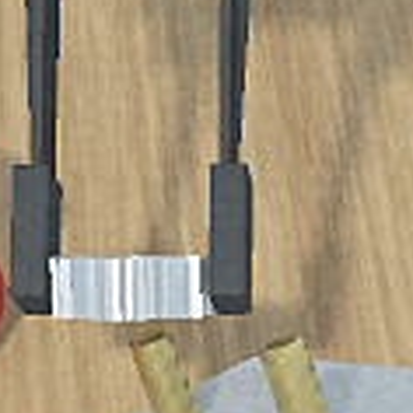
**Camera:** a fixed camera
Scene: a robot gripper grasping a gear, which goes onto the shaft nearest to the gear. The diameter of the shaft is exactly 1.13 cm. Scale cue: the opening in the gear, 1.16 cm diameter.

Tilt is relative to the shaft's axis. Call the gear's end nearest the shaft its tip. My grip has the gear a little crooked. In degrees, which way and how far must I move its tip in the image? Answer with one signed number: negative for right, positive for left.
-18°
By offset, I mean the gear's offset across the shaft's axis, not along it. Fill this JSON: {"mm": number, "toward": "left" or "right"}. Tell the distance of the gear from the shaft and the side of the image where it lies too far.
{"mm": 2.1, "toward": "left"}
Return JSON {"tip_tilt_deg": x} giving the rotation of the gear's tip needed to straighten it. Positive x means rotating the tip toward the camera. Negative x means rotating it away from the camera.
{"tip_tilt_deg": -9}
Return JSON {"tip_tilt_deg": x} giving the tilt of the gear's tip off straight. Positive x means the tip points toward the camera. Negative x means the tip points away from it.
{"tip_tilt_deg": 9}
